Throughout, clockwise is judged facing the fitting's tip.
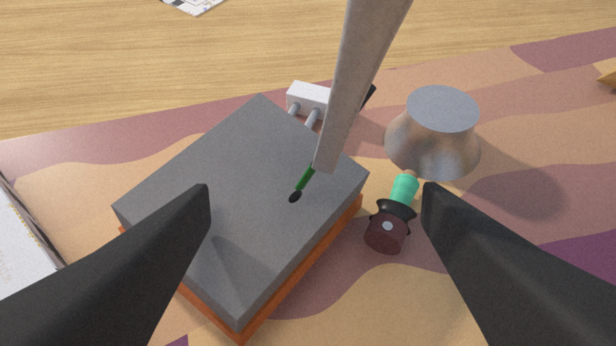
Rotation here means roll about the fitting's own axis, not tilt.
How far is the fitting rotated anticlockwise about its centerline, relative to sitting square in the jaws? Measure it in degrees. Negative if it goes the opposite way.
29
